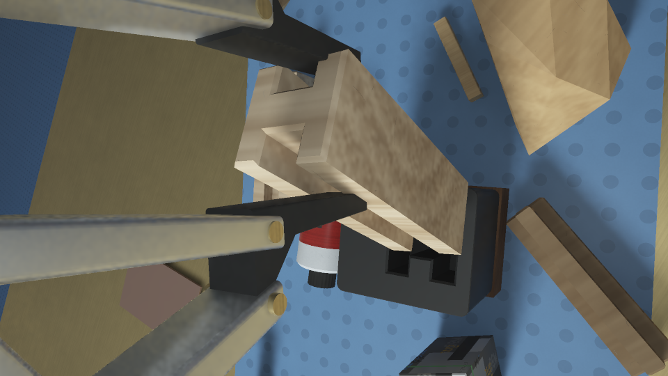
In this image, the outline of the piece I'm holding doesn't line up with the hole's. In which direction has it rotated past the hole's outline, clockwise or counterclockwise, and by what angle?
Counterclockwise, 4°.

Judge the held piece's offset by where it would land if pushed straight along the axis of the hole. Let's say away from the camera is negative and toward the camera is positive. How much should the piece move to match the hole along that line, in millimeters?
-10 mm

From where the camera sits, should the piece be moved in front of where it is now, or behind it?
behind

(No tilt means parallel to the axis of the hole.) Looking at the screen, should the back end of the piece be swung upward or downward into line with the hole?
downward

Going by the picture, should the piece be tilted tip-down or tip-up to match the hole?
tip-up

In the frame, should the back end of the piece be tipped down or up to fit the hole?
down

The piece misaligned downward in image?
No
